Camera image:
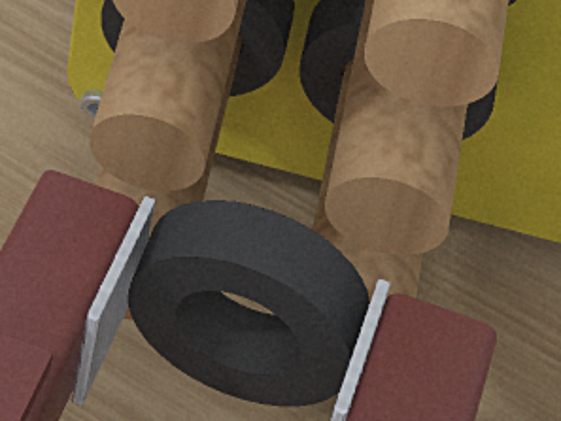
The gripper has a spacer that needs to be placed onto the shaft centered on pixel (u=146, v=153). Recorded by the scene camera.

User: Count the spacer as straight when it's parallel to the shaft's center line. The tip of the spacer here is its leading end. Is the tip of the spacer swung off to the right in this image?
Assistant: Yes.
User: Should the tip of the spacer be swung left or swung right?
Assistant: It should be swung left.
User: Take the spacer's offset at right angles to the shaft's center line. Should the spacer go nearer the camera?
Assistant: Yes
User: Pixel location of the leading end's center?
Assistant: (258, 274)
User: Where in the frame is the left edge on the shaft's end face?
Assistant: (89, 137)
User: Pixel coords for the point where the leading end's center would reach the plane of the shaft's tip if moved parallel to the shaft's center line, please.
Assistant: (272, 210)
